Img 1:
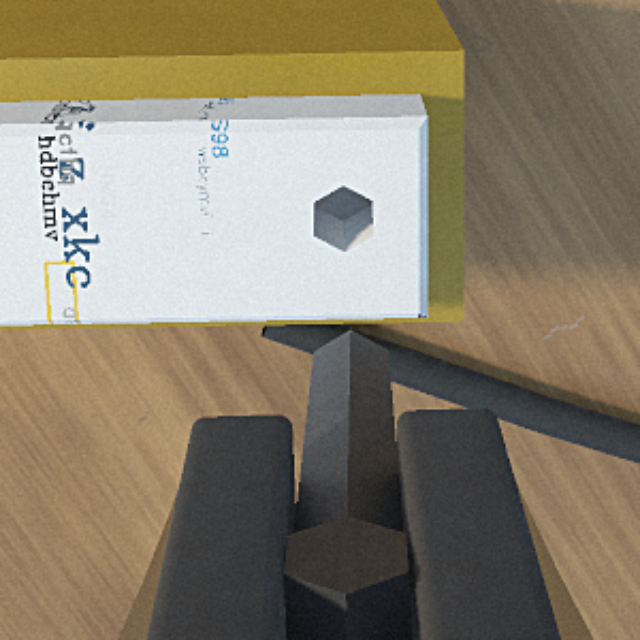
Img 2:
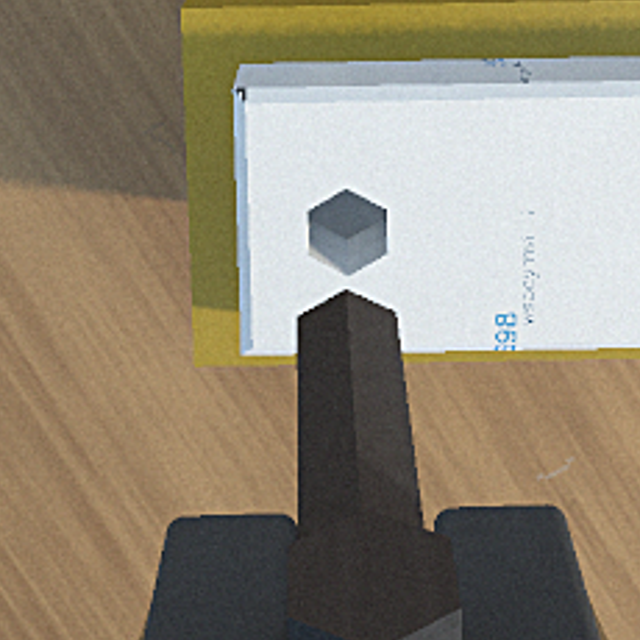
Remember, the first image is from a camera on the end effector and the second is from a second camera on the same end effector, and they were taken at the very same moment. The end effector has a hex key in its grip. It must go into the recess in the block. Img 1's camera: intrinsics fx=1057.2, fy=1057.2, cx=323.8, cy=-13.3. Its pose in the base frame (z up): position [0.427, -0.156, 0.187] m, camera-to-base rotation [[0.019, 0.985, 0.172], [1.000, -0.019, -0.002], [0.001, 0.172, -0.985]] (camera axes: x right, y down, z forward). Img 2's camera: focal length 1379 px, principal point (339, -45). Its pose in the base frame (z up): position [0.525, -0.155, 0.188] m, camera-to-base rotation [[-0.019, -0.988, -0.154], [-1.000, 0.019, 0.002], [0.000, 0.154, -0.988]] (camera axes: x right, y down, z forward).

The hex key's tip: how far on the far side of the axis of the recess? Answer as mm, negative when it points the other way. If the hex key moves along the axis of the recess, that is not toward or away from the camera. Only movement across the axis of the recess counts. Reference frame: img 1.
3.2

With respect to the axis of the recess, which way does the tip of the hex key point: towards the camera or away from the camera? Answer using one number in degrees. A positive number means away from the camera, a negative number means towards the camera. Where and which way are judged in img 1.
9

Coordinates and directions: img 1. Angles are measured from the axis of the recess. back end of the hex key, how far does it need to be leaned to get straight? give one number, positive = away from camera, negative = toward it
+9°
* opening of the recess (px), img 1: (344, 219)
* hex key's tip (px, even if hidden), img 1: (351, 370)
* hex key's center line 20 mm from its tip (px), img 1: (350, 467)
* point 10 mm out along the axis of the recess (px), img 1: (345, 252)
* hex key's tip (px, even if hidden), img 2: (347, 335)
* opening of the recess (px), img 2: (347, 232)
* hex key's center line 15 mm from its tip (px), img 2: (356, 469)
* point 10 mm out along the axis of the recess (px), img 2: (348, 272)
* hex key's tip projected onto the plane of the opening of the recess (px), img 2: (345, 200)
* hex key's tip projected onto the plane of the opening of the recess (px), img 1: (345, 243)

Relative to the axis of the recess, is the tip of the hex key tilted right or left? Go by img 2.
left

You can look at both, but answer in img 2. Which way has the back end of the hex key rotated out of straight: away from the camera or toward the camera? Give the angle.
Away from the camera, 9°

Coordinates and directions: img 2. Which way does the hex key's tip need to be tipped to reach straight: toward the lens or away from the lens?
Away from the lens, by 9°.
